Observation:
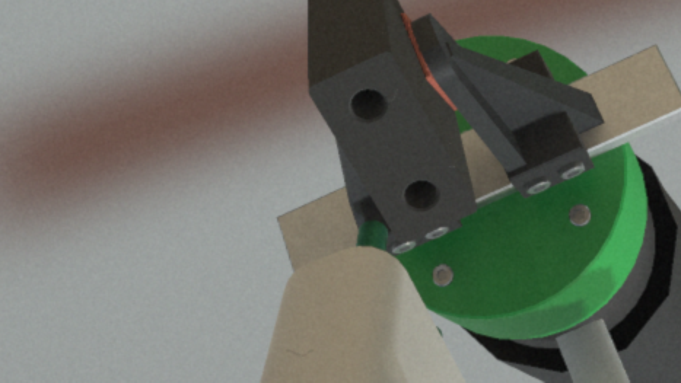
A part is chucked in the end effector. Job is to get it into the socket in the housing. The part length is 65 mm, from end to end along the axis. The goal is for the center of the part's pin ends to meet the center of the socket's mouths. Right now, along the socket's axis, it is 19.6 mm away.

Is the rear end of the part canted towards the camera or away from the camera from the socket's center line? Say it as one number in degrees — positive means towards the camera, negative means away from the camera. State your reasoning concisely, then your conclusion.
If it were straight, the part would be seen about 38° from end-on
It's seen about 34° from end-on
Its rear end leans 38 - 34 = 4° towards the camera, so its tip points away from the camera
=> 4
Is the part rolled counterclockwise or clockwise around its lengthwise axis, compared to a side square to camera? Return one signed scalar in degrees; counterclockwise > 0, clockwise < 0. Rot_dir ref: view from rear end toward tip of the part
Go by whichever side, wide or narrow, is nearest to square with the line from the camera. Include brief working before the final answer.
Across its tip, its midline runs from [388, 288] to [413, 278]
Square to the camera, that would run from [387, 281] to [415, 285]
So it's rolled about 30° counterclockwise
=> 30
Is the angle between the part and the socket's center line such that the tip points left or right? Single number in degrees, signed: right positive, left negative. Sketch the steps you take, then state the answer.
Tip at [401, 283]
20 mm back along its center line: [392, 370]
If it were straight, that would be at [412, 379]
The difference has a component of 18.8 px left
At about 7.6 px/mm, that's 18.8 / 7.6 = 2.5 mm
Its rear end leans asin(2.5 / 20) = 7° that way, so its tip points right
=> 7
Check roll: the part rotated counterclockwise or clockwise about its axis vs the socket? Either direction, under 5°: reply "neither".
neither
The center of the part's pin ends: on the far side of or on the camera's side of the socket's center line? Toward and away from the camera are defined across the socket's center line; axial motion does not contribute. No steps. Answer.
Far side
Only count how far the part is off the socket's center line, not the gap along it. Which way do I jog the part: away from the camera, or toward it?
toward
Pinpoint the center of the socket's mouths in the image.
[395, 151]
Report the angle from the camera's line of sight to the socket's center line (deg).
32
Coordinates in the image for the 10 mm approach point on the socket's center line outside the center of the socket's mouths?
[399, 186]
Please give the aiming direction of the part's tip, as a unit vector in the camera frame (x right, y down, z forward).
[0.08, -0.34, 0.94]
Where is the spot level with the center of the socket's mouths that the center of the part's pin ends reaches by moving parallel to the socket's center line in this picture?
[392, 207]
